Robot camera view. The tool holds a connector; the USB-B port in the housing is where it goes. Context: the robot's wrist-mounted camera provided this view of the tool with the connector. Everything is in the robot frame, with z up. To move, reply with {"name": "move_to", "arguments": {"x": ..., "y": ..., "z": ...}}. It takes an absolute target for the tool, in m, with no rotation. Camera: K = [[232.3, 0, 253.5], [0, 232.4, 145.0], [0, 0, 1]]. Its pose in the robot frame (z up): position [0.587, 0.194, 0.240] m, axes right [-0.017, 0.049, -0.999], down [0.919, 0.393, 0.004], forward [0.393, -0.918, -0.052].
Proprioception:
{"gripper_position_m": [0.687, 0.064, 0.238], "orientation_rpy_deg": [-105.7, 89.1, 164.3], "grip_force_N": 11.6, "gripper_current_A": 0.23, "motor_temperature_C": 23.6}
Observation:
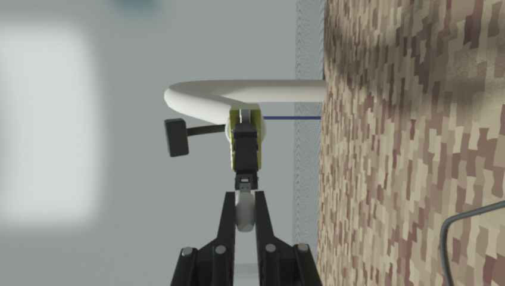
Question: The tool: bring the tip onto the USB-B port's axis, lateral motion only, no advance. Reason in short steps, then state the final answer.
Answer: Now at [0.687, 0.064, 0.238]
Move by [0.017, 0.000, 0.000]
x: 0.687 + 0.017 = 0.704
y: 0.064 + 0.000 = 0.064
z: 0.238 + 0.000 = 0.238
Answer: {"name": "move_to", "arguments": {"x": 0.704, "y": 0.064, "z": 0.238}}

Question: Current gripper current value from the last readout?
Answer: 0.23 A
